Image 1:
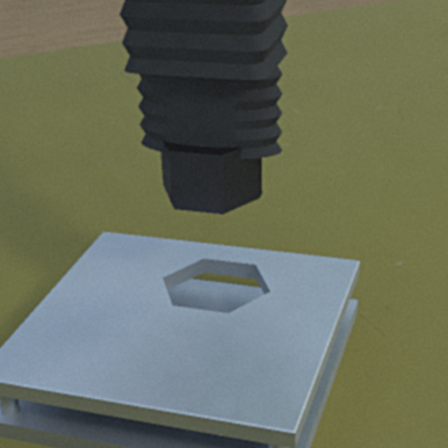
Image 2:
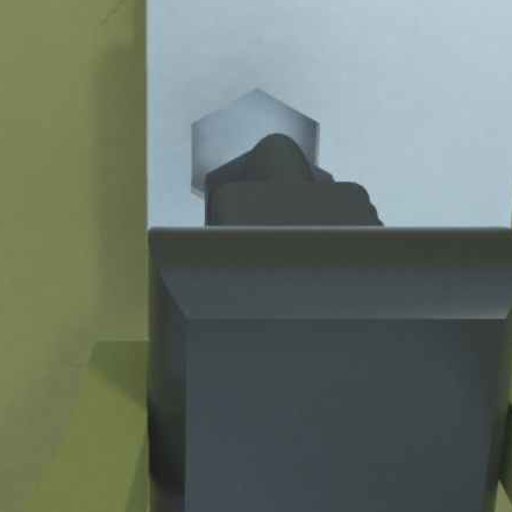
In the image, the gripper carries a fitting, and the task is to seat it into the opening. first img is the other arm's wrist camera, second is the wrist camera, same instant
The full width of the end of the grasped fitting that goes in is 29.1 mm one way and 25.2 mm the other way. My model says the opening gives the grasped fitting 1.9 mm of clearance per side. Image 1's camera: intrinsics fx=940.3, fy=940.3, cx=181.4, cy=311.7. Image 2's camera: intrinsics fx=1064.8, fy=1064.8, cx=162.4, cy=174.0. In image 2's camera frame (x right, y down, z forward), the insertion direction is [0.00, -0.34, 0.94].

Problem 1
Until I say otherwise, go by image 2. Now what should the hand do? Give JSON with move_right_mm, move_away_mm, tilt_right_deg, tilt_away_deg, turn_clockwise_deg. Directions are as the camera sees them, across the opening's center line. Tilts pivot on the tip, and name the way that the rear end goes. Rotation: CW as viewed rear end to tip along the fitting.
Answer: {"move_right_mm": 0.0, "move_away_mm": 0.0, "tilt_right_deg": 0, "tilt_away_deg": 0, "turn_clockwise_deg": 0}
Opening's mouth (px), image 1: [215, 284]
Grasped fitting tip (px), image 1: [211, 193]
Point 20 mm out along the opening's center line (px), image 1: [213, 223]
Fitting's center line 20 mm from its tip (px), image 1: [209, 125]
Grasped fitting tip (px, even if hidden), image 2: [266, 205]
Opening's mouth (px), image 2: [254, 158]
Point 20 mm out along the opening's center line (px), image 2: [262, 189]
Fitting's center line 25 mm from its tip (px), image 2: [279, 256]
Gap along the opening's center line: 29.4 mm
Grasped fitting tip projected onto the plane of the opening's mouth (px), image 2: [254, 158]
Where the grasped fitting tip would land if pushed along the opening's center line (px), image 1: [215, 284]
